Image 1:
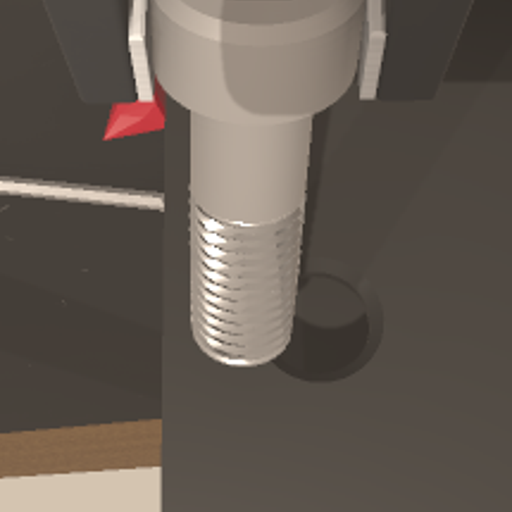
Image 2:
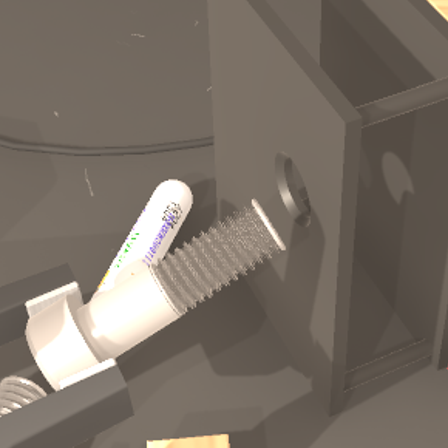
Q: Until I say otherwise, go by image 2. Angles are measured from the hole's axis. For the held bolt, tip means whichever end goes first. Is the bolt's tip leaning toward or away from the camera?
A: It's leaning toward the camera.

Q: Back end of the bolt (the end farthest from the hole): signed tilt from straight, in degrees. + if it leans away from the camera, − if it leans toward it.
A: 18°

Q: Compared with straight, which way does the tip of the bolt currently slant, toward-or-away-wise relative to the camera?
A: Toward the camera

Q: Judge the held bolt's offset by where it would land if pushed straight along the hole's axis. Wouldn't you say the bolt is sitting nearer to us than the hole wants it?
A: Yes

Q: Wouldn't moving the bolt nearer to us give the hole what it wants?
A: No

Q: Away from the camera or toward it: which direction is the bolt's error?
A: Toward the camera.

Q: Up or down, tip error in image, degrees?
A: Up 12°

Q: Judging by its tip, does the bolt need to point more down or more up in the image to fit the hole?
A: down

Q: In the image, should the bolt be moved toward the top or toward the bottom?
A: Top

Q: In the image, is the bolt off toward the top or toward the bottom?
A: Bottom

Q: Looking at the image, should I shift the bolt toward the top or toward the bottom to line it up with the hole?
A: Shift it toward the top of the image.
